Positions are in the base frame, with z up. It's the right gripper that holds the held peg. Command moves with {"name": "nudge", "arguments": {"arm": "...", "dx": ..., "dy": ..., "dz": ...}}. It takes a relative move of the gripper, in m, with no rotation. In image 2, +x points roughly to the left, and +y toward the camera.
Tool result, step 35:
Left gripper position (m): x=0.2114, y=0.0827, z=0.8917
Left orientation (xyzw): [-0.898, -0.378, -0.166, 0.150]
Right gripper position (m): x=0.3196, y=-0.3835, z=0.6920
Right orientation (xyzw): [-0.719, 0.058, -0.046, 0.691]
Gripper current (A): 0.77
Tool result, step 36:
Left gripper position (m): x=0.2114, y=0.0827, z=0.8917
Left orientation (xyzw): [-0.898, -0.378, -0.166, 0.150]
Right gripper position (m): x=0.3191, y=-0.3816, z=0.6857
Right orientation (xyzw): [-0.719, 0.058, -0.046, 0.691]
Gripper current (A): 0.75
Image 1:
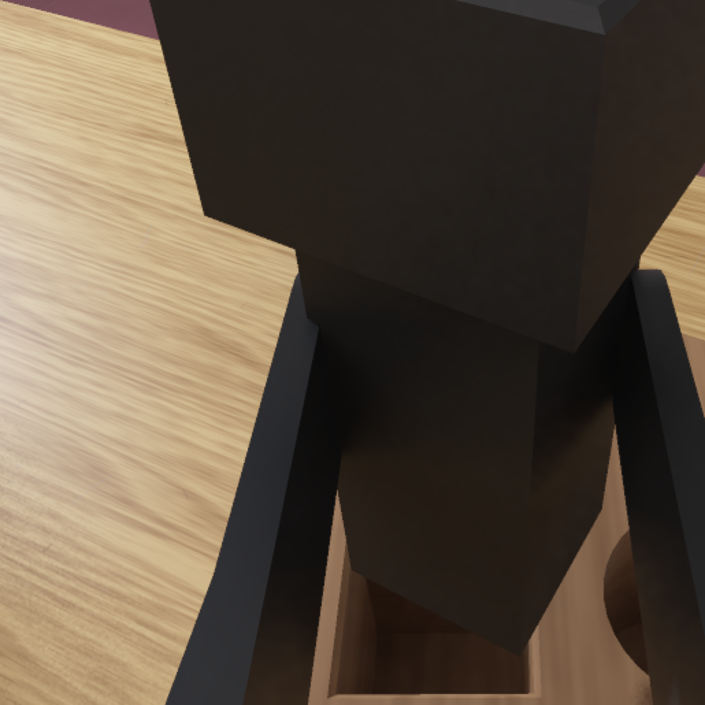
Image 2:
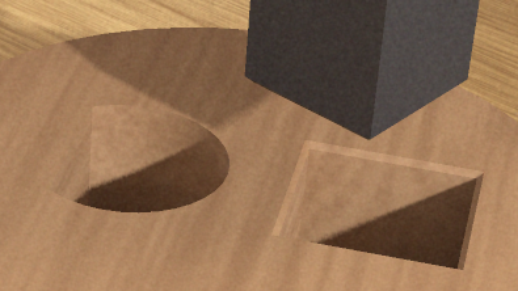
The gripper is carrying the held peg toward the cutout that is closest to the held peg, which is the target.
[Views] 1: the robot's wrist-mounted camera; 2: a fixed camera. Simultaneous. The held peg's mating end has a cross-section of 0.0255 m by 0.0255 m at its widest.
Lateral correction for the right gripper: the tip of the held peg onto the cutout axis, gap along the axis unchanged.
{"name": "nudge", "arguments": {"arm": "right", "dx": -0.0066, "dy": 0.0032, "dz": 0.0000}}
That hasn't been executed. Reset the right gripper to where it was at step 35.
{"name": "nudge", "arguments": {"arm": "right", "dx": 0.0005, "dy": -0.0019, "dz": 0.0063}}
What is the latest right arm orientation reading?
[-0.719, 0.058, -0.046, 0.691]
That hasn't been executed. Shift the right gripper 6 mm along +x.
{"name": "nudge", "arguments": {"arm": "right", "dx": 0.0060, "dy": 0.0000, "dz": 0.0000}}
